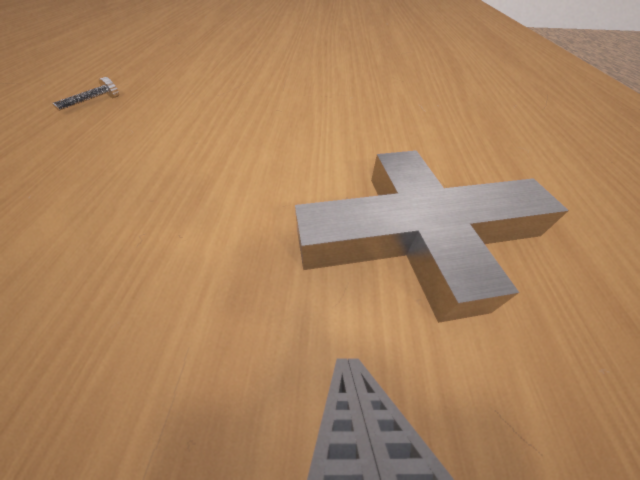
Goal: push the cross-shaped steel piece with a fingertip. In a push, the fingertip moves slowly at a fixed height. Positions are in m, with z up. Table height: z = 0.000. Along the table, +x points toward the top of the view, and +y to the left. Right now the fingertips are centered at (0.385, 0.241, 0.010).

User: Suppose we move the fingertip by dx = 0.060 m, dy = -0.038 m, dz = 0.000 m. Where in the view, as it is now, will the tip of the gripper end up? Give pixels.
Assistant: (422, 223)

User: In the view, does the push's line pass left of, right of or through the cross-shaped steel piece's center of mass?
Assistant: Through it

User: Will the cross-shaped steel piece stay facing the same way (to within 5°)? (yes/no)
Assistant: yes
